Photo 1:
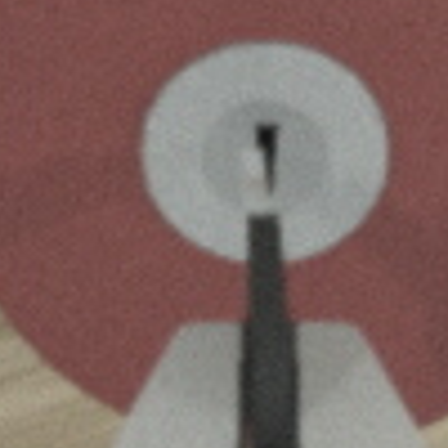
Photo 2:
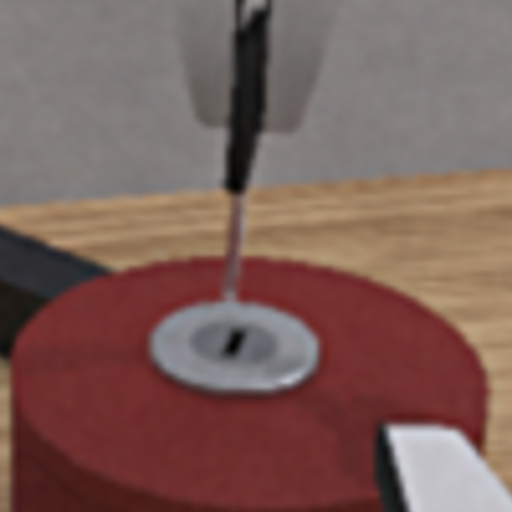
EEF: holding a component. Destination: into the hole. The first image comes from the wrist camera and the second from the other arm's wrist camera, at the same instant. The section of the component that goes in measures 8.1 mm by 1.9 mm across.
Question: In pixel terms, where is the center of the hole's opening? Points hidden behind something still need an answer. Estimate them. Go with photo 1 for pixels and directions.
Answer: [265, 158]

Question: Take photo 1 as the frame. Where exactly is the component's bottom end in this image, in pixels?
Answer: [252, 160]

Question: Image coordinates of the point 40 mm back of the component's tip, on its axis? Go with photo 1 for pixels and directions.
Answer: [269, 410]

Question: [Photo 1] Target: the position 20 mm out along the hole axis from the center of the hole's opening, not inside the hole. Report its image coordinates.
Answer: [264, 251]

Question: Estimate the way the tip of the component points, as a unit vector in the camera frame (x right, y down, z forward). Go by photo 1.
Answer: [-0.04, -0.52, 0.86]

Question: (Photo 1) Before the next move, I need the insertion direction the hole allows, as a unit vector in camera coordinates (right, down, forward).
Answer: [0.00, -0.44, 0.90]

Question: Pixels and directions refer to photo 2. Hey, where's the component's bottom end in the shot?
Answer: [231, 295]

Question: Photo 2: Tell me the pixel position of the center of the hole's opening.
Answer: [234, 343]

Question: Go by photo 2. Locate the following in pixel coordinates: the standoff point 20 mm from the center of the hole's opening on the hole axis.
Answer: [239, 232]

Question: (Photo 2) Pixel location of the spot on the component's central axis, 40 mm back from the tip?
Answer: [250, 74]

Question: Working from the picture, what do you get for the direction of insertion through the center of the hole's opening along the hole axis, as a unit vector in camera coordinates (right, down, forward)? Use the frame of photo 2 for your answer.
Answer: [0.00, 0.89, 0.46]

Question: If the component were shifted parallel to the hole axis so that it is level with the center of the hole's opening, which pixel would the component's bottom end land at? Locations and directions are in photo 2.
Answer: [229, 332]

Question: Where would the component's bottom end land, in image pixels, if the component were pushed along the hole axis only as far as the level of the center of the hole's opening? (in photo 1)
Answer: [253, 131]

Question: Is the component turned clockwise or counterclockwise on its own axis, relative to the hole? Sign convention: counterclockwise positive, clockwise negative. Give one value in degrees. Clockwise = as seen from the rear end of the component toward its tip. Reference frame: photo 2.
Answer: +4

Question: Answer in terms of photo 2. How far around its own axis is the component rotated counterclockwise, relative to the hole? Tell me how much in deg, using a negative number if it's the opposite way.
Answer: +4

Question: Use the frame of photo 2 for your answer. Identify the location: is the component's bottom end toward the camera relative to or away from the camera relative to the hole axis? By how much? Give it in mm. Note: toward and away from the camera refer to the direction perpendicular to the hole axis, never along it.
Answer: away, 3.4 mm

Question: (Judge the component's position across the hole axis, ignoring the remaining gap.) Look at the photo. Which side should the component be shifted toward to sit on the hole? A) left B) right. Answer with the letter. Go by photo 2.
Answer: B

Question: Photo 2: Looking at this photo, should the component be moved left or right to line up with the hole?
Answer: It should be moved right.

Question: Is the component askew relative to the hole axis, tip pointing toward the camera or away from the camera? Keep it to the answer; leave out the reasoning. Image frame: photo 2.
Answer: away

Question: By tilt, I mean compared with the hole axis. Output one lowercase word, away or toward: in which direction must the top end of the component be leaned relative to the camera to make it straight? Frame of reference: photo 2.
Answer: away

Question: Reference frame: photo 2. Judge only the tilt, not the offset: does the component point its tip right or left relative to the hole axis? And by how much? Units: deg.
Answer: left, 2°

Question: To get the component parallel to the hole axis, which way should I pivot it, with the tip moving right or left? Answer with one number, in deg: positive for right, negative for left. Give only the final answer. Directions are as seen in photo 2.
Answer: +2
